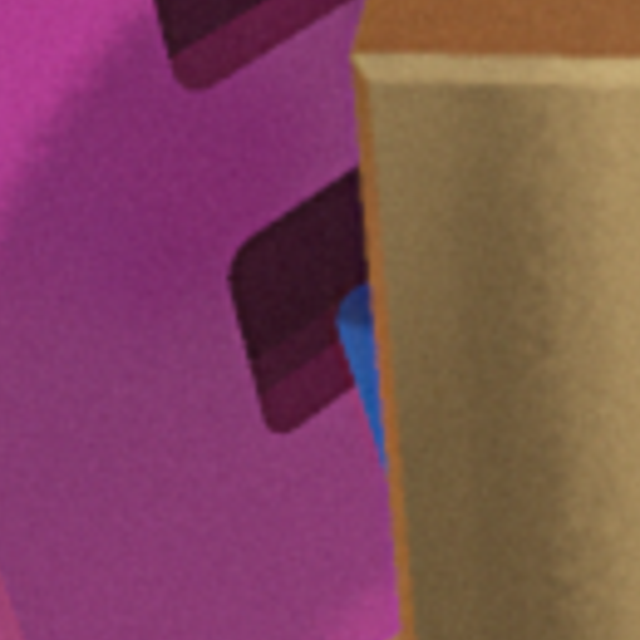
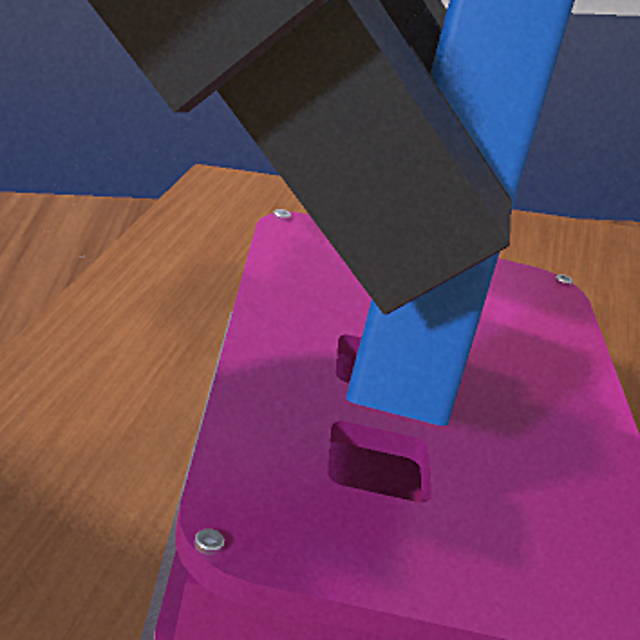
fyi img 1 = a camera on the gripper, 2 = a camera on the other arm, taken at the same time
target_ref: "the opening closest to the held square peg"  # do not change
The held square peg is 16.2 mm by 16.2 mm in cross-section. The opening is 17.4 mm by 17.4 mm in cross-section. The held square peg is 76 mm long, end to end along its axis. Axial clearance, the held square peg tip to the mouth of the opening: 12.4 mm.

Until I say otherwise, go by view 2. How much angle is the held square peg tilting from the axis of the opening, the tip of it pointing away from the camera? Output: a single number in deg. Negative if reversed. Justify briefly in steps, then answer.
If it were straight, the held square peg would be seen about 57° from end-on
It's seen about 76° from end-on
Its tail end leans 76 - 57 = 19° further from the camera, so its tip points nearer to the camera
Answer: -19
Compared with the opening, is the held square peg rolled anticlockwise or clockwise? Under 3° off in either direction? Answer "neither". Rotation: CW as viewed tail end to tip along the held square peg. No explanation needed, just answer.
Clockwise
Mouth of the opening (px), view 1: (340,288)
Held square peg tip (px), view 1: (459,361)
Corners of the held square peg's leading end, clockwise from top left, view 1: (330,302), (517,204), (578,416), (400,522)
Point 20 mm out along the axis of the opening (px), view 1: (544,403)
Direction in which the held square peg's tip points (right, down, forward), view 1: [-0.70, -0.12, 0.71]
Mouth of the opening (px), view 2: (379,460)
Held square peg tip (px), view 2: (397,401)
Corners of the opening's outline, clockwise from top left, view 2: (331,418), (428,440), (432,505), (326,482)
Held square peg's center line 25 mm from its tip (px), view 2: (440,248)
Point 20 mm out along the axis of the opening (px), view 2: (414,363)
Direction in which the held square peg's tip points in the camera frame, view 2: [-0.22, 0.93, 0.29]
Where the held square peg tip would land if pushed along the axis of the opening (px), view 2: (377,459)
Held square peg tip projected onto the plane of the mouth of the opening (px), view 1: (335,291)
